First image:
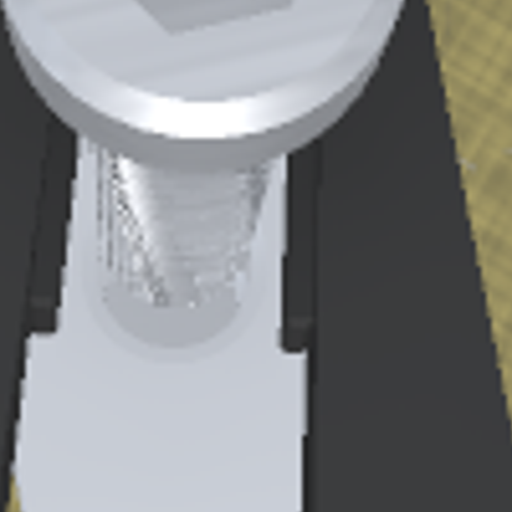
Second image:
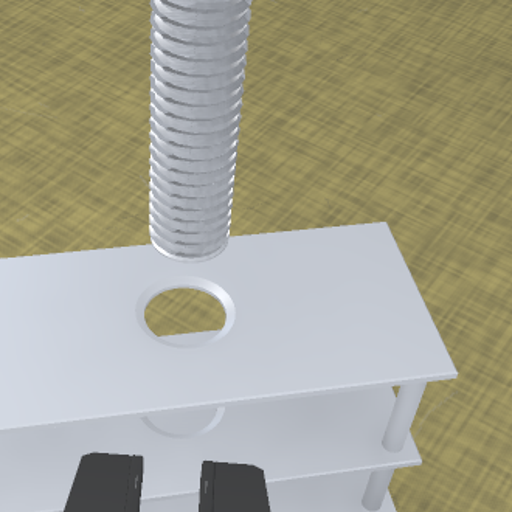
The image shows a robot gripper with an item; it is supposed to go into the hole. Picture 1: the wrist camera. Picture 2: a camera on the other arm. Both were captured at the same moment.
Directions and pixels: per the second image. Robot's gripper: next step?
It's lined up and straight, so slide it straight in.
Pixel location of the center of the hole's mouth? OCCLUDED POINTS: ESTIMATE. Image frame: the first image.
(174, 266)
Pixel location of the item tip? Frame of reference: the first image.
(176, 230)
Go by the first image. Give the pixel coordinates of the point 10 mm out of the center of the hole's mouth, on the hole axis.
(176, 250)
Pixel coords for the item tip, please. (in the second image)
(189, 237)
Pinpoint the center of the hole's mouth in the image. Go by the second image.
(185, 310)
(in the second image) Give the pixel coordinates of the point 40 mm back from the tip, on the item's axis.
(198, 53)
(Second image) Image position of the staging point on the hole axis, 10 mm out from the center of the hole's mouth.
(187, 277)
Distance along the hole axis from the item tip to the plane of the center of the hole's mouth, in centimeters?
2.06 cm
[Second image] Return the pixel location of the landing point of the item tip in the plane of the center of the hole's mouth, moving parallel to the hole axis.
(185, 310)
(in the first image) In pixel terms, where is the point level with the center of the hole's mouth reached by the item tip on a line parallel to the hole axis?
(172, 266)
